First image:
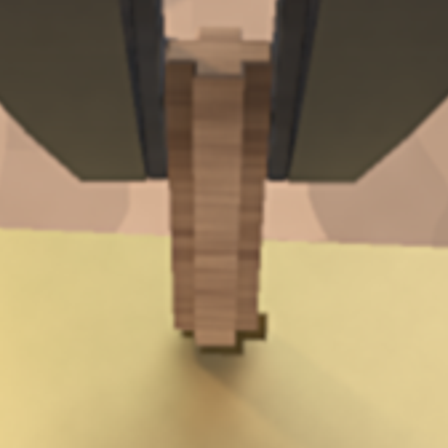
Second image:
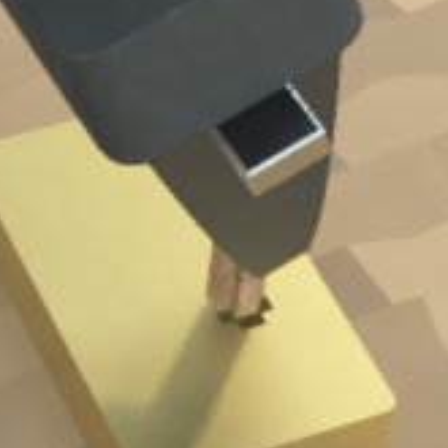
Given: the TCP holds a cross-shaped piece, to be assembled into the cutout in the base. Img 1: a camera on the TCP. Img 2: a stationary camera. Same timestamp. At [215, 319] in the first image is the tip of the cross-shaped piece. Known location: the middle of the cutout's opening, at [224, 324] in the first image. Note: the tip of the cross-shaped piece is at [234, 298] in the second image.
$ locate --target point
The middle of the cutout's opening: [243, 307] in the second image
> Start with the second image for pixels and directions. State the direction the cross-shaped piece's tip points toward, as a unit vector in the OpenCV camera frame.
[-0.14, 0.75, 0.65]
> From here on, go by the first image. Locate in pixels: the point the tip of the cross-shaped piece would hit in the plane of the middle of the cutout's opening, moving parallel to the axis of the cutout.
[215, 332]
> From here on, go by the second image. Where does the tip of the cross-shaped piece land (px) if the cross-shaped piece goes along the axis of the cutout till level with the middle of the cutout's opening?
[233, 305]
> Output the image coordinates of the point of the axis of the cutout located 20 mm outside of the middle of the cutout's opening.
[250, 231]
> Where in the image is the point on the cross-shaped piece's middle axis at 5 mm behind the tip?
[237, 279]
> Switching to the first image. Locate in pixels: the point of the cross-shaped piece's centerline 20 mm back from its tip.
[217, 155]
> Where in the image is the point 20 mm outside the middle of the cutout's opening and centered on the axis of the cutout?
[227, 170]
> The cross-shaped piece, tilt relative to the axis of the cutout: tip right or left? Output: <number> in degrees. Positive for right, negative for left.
-0.3
